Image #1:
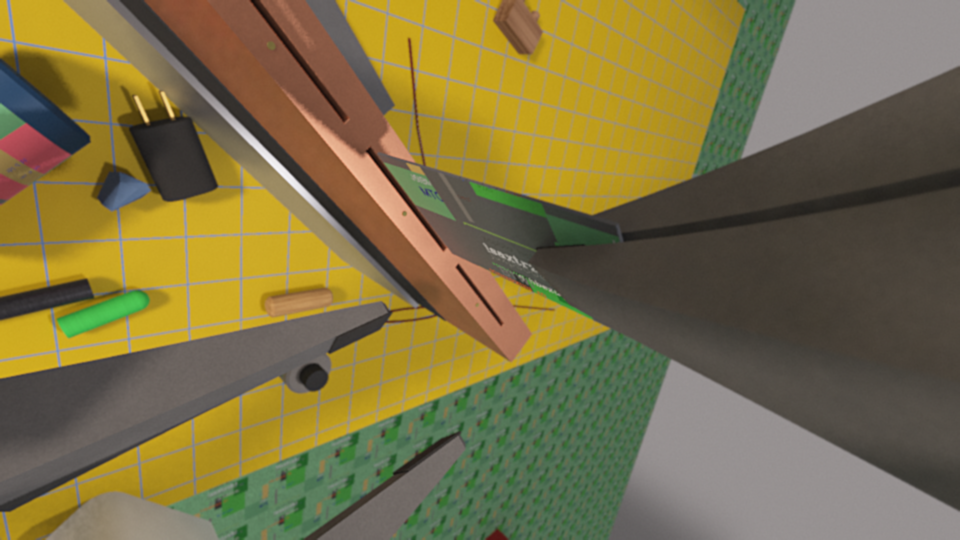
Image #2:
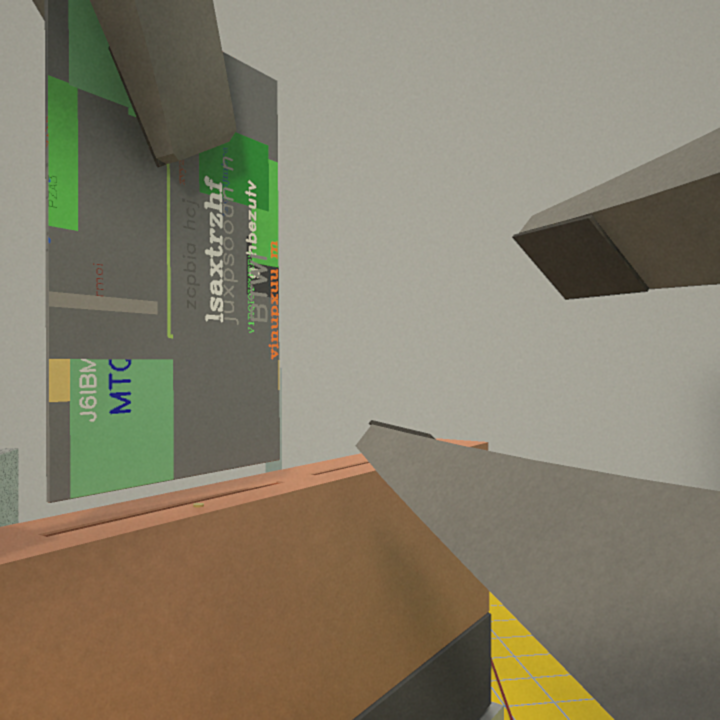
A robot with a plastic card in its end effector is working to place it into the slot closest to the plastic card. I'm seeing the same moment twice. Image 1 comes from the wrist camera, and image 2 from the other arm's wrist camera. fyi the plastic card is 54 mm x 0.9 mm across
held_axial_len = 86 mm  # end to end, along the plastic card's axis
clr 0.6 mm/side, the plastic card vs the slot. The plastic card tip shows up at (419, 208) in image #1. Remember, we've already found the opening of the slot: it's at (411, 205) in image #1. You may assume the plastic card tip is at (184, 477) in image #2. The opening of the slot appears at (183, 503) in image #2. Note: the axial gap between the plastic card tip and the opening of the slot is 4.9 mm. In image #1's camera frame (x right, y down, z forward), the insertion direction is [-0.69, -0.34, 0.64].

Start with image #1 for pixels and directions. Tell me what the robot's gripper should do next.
It's lined up and straight, so guide it straight in.
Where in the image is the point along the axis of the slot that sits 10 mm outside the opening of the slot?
(428, 212)
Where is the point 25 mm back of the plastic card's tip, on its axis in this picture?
(465, 227)
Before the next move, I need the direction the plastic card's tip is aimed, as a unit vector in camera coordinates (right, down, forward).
[-0.69, -0.33, 0.64]
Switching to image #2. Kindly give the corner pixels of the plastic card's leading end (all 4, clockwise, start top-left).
(54, 501), (272, 460), (275, 461), (57, 501)
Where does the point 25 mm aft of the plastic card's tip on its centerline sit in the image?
(183, 347)
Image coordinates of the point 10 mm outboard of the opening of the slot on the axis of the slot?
(183, 451)
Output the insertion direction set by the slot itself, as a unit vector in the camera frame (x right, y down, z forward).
[0.00, 1.00, -0.01]
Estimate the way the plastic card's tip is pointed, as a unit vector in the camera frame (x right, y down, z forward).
[0.01, 1.00, -0.01]
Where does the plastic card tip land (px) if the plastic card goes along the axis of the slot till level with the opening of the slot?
(184, 503)
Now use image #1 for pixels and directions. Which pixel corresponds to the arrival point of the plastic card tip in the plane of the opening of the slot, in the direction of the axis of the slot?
(411, 205)
